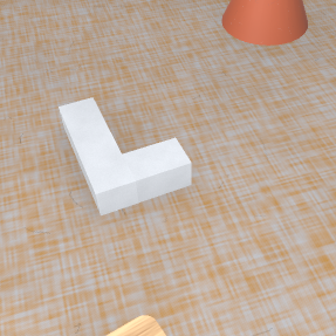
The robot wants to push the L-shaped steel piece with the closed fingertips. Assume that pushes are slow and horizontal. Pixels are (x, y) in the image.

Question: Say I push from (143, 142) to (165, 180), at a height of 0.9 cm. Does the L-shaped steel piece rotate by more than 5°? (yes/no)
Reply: yes
